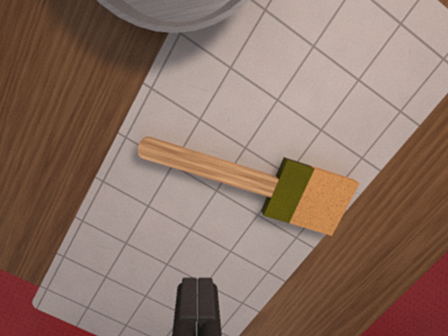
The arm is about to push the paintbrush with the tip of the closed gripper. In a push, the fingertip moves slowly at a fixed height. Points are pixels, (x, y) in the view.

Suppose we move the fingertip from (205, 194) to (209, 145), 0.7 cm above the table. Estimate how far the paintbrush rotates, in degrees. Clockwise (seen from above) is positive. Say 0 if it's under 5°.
21

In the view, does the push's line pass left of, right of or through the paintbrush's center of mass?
Left of it

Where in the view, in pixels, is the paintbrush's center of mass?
(270, 185)

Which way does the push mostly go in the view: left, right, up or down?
up
